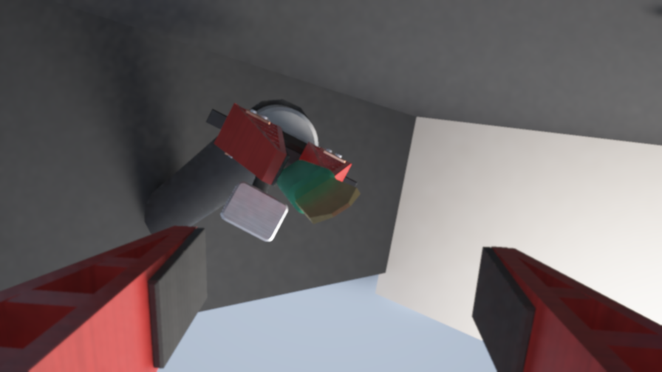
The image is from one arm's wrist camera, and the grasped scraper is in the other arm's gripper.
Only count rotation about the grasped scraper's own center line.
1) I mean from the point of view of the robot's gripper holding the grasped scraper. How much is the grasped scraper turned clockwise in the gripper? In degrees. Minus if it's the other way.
-31.7
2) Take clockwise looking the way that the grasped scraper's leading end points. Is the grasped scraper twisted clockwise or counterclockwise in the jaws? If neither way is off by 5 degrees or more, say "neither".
Counterclockwise
